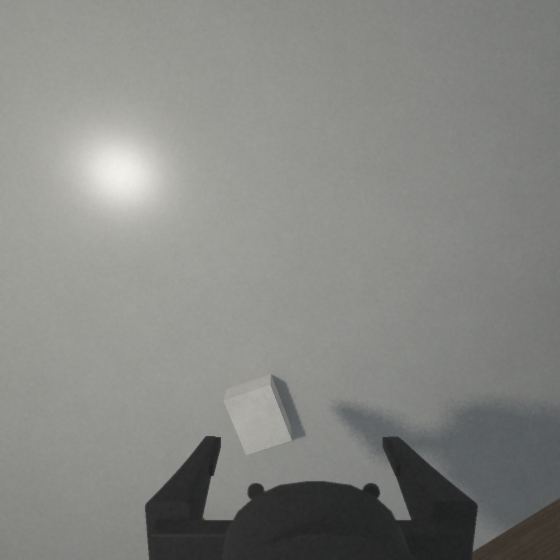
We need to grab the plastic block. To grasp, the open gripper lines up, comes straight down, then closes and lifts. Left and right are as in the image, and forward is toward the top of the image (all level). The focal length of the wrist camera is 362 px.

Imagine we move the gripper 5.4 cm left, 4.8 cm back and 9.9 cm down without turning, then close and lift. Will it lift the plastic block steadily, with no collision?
No.

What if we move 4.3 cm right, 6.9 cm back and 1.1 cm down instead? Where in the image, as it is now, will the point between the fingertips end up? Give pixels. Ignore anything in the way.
[381, 548]

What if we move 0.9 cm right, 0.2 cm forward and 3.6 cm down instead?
[314, 397]

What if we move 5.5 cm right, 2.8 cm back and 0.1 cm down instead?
[417, 492]

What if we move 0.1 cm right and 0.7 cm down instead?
[303, 432]
